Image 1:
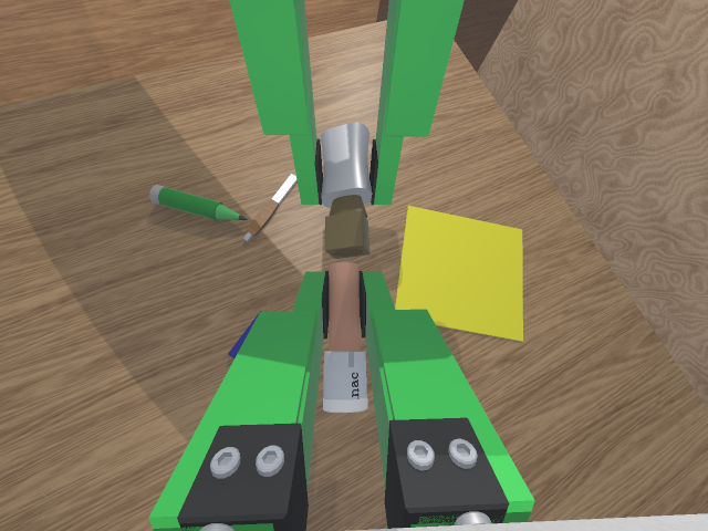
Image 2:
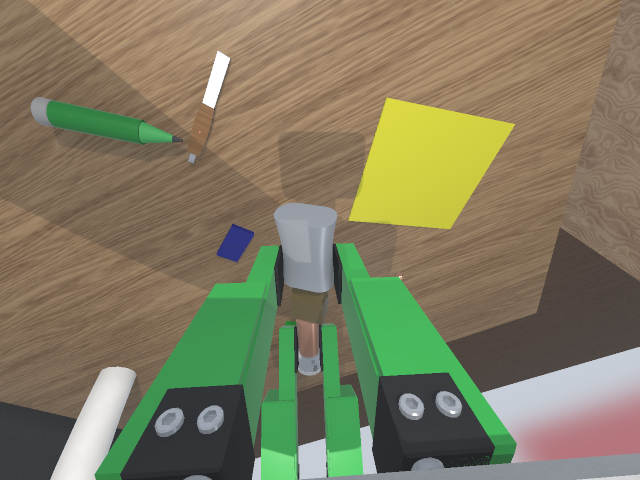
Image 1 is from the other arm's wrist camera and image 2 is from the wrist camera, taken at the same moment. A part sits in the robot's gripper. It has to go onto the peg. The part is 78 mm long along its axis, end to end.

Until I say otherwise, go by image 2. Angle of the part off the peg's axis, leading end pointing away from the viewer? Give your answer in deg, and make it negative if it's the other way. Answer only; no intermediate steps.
0
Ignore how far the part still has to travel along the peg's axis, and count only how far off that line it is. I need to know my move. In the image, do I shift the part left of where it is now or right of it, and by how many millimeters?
Left of it, 2.5 mm
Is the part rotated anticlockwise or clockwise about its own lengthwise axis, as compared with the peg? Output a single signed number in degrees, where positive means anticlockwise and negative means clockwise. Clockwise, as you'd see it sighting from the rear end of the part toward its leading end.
-19
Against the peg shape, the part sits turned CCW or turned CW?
CW
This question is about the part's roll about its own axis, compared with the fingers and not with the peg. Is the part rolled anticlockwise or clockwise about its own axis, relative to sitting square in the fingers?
clockwise
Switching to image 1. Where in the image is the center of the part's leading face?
[348, 252]
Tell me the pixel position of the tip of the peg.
[343, 265]
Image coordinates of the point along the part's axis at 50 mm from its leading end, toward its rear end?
[346, 175]
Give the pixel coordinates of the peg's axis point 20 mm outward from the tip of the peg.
[343, 231]
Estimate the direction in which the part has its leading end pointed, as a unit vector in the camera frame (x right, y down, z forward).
[0.03, 0.96, -0.29]
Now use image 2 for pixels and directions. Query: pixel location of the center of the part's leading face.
[310, 311]
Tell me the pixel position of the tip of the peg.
[307, 318]
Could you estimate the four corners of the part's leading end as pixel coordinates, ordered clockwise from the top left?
[299, 299], [328, 305], [322, 325], [291, 317]
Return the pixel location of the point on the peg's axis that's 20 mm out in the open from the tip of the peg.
[306, 299]
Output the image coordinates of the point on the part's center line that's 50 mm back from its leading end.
[307, 257]
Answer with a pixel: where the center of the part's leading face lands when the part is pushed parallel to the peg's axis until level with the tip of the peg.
[310, 318]
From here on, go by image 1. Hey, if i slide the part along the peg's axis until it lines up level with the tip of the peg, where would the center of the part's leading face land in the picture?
[348, 265]
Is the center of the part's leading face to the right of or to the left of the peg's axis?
right
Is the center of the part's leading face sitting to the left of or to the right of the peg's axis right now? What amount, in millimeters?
right, 2.5 mm
